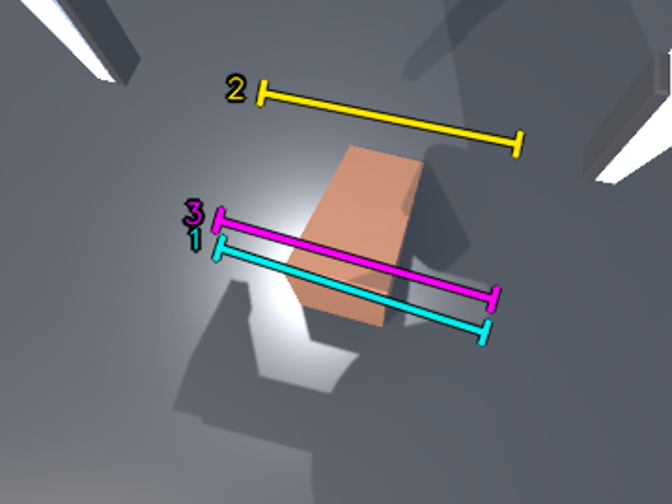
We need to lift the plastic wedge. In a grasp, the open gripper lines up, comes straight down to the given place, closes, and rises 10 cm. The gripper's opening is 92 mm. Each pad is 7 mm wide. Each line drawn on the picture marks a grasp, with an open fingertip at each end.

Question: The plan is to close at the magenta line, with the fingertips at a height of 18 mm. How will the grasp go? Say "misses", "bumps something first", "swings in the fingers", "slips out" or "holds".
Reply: holds
